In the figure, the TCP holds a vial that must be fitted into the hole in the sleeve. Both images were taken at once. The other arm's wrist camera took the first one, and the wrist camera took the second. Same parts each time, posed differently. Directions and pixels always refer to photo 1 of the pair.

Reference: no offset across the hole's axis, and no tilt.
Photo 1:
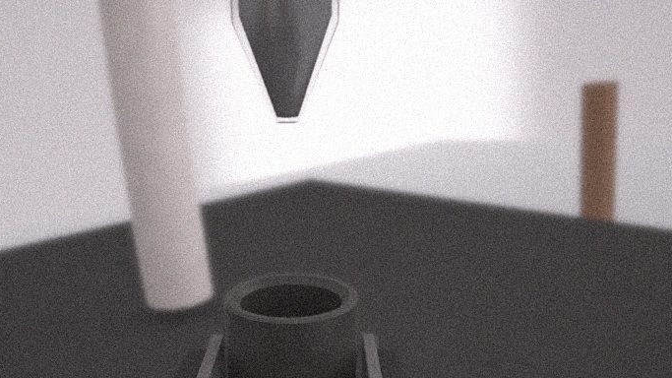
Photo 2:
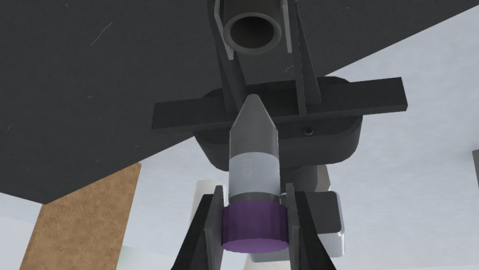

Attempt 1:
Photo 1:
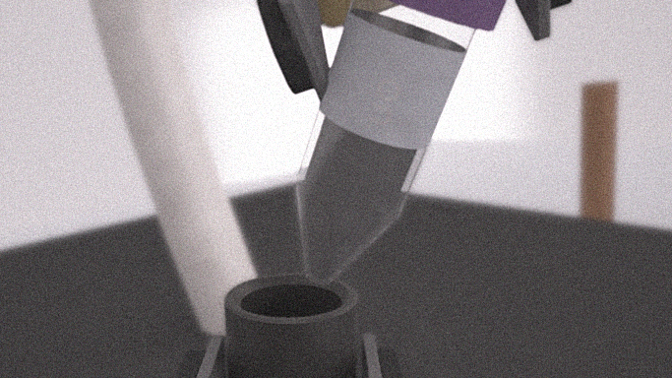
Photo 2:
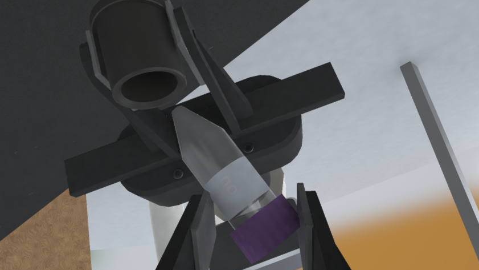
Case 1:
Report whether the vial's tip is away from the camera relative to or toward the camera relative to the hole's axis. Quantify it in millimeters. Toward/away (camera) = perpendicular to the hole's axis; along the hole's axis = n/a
toward, 6.2 mm
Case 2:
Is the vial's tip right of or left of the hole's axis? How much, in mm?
right, 4.0 mm
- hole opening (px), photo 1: (290, 294)

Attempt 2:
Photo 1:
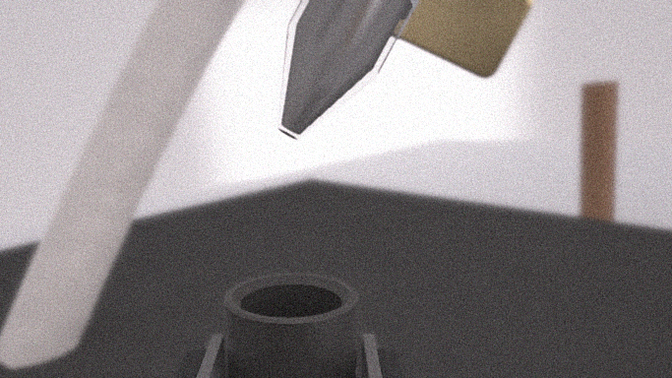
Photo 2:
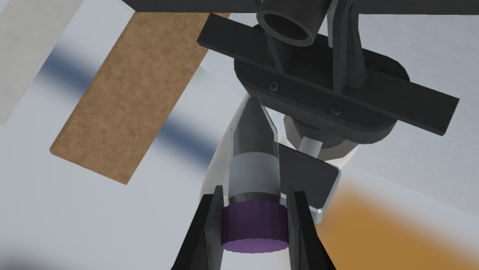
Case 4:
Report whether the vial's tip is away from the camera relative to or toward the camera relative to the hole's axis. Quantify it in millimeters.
0.0 mm
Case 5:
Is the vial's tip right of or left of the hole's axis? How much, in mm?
0.0 mm
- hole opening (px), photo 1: (290, 294)
